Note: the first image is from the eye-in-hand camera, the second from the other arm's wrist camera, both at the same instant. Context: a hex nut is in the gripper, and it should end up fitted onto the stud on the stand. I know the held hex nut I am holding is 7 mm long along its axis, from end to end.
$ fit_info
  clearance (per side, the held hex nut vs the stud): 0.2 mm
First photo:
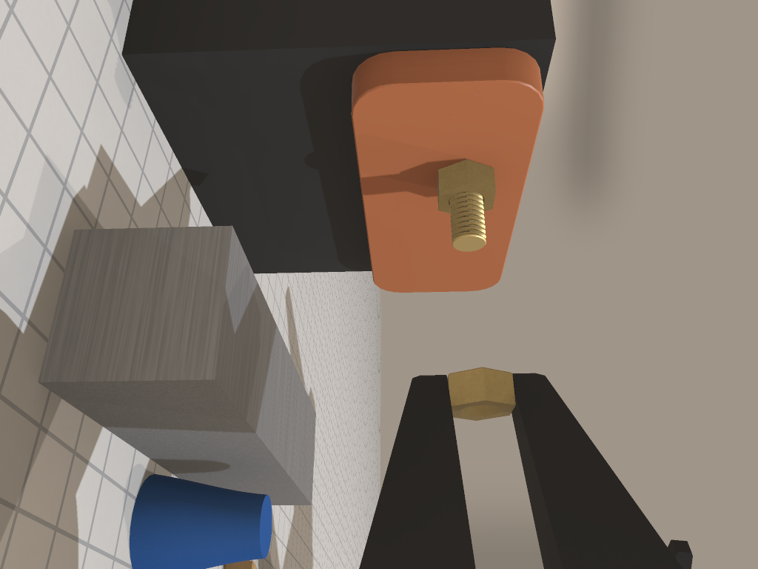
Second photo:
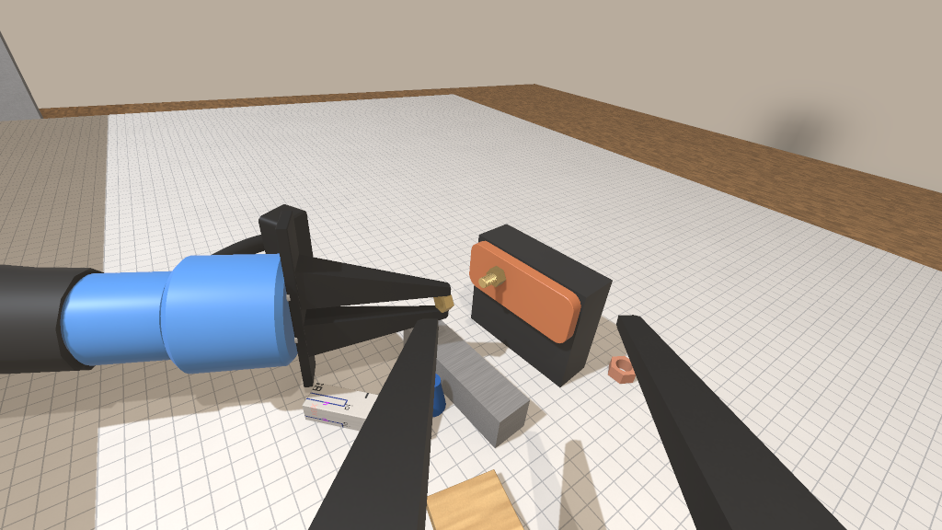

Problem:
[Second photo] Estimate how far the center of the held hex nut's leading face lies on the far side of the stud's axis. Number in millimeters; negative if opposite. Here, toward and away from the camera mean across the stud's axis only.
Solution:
0.5
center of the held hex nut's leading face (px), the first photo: (477, 378)
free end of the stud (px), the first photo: (469, 244)
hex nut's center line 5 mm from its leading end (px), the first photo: (479, 402)
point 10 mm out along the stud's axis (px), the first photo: (471, 284)
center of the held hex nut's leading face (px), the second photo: (447, 299)
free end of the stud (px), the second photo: (482, 283)
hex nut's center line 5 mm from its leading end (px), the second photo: (441, 301)
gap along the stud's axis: 31.6 mm
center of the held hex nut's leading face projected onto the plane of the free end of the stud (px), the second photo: (481, 282)
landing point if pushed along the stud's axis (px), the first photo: (469, 242)
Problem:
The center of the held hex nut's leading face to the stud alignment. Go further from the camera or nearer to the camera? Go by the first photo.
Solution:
further
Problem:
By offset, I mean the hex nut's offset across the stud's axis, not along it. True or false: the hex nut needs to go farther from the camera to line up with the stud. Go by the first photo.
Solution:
True
